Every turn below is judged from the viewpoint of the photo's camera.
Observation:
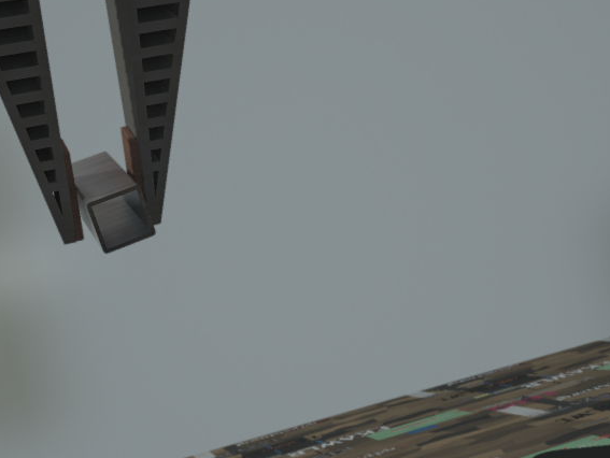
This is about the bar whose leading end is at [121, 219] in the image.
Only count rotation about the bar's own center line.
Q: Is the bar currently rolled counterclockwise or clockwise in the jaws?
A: counterclockwise
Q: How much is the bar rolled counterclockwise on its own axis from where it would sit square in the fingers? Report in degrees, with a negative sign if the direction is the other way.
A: 9
